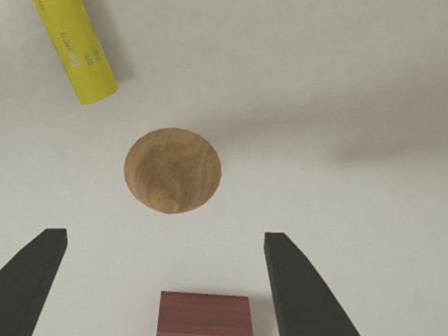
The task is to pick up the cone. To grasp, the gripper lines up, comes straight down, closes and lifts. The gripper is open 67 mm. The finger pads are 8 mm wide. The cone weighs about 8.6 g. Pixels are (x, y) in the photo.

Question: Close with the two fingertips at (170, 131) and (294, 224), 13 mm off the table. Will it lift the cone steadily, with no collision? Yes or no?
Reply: No
